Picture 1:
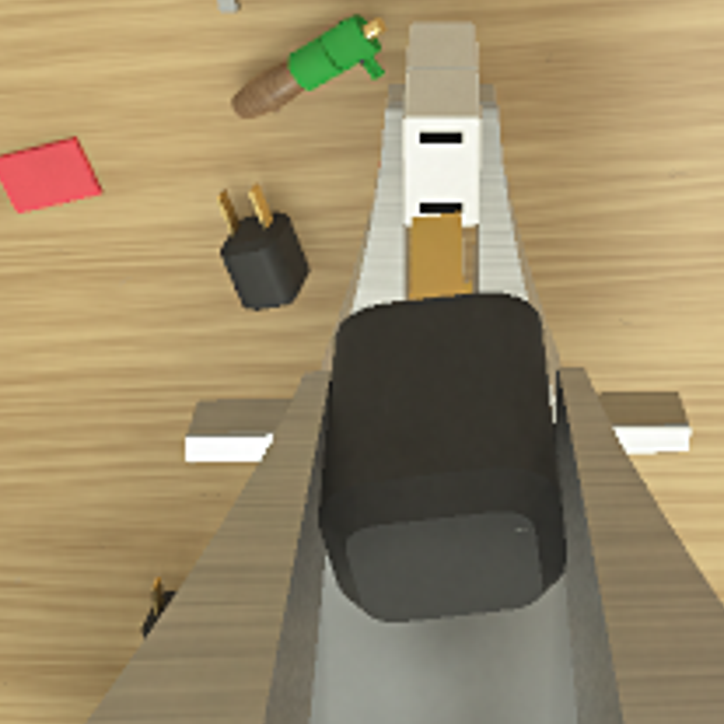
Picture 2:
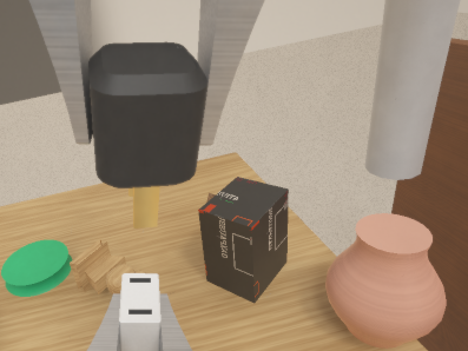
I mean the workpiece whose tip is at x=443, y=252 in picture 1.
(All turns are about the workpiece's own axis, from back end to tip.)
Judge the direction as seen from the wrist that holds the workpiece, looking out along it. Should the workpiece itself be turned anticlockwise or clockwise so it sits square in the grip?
Clockwise
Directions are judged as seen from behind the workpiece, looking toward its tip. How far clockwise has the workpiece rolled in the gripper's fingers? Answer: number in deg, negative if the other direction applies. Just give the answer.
-7
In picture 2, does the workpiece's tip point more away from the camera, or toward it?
Away
